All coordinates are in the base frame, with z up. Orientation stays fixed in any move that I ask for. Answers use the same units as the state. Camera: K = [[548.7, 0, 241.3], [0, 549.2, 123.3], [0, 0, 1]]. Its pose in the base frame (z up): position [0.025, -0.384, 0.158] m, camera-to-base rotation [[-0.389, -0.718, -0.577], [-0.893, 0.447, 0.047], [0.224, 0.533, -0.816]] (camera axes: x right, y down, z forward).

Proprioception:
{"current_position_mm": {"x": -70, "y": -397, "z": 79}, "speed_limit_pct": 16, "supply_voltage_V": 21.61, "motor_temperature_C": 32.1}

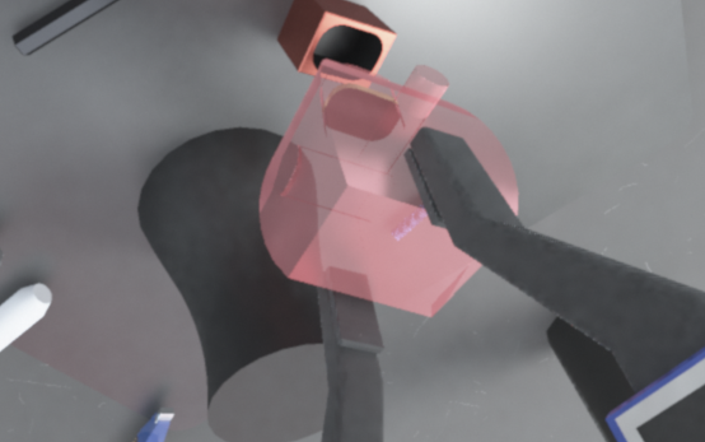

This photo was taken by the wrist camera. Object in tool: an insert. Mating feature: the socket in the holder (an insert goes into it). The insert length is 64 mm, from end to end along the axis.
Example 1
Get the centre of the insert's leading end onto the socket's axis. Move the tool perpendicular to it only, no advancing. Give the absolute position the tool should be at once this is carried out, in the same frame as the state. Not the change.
{"x": -69, "y": -402, "z": 79}

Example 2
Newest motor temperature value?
32.1 C
